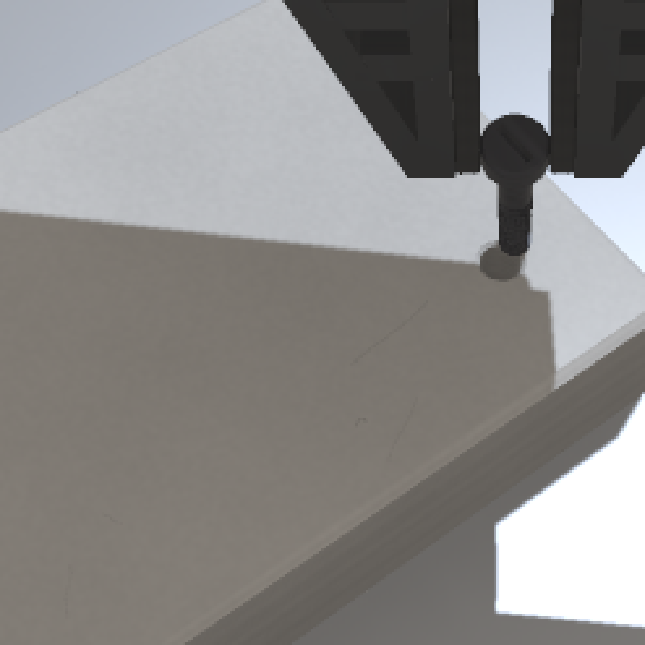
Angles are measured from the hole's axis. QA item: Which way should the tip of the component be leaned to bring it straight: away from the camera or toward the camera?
The tip should be leaned 13° toward the camera.
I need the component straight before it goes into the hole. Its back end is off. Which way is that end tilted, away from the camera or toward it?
Toward the camera.
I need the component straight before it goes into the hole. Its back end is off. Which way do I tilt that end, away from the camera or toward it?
Away from the camera.
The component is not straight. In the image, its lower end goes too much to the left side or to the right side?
right
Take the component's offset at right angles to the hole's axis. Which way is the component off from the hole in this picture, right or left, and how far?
Right, 0.8 mm
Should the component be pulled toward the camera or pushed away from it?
pulled
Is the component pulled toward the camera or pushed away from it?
pushed
